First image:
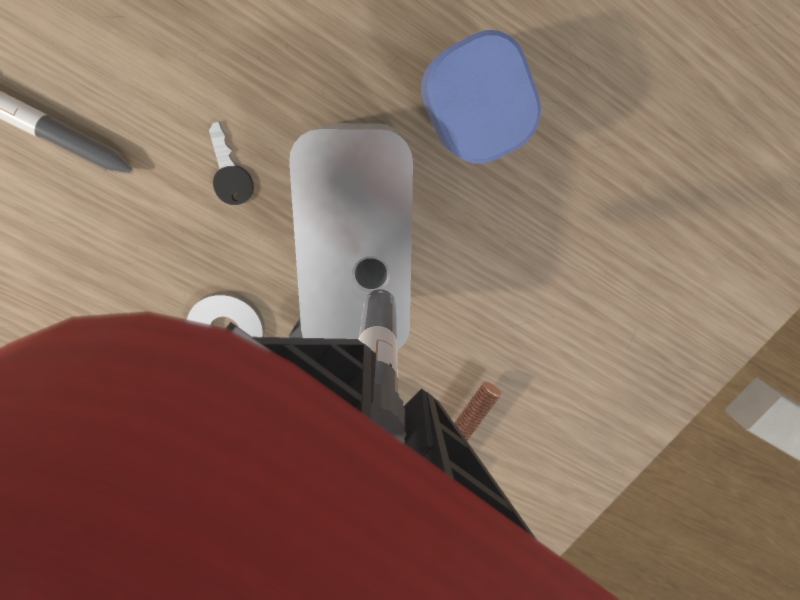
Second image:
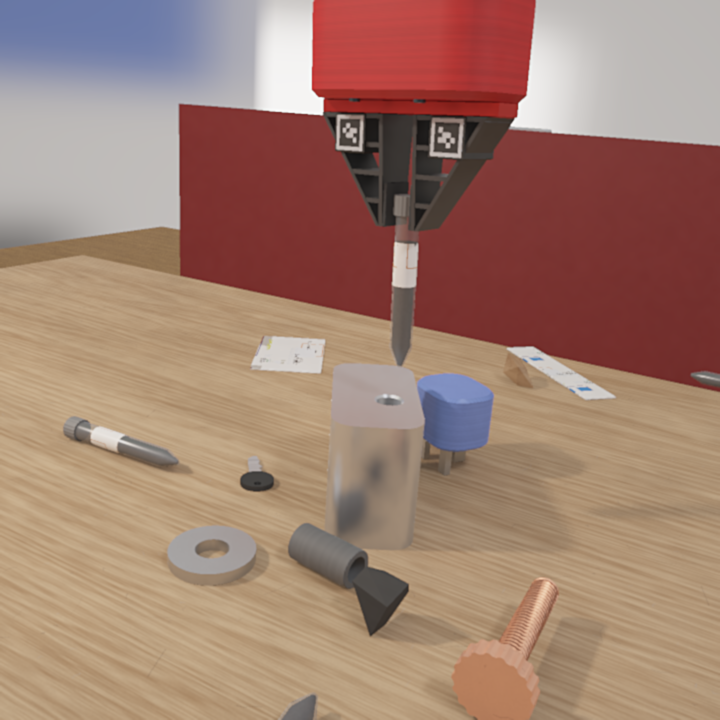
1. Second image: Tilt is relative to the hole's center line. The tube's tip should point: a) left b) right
a

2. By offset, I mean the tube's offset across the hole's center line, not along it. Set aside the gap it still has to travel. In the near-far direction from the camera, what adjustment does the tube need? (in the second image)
Move it farther from the camera.

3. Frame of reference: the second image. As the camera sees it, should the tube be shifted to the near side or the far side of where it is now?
the far side

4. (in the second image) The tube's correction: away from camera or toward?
Away from the camera.

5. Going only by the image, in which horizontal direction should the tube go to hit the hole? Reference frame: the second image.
Leftward

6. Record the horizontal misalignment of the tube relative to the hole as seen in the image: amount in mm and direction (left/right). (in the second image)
4 mm right
